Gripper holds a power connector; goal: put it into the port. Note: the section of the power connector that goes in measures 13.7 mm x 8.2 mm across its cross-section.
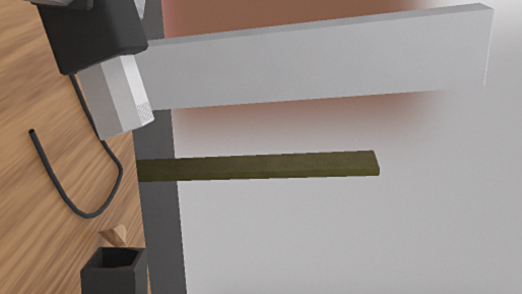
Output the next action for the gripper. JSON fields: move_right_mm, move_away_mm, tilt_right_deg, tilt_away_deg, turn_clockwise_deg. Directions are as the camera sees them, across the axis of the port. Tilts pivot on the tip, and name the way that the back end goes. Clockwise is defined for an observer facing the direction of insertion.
{"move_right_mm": -3.8, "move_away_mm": 3.4, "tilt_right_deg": 17, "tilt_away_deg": -3, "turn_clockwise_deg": -6}
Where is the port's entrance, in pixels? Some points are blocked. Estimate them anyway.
(115, 257)
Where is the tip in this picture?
(129, 129)
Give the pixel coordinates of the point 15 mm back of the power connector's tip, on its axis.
(105, 55)
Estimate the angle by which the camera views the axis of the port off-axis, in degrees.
73
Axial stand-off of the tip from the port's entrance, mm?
27.4 mm
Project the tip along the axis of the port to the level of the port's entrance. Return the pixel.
(133, 261)
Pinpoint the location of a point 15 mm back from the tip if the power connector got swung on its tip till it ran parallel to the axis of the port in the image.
(127, 50)
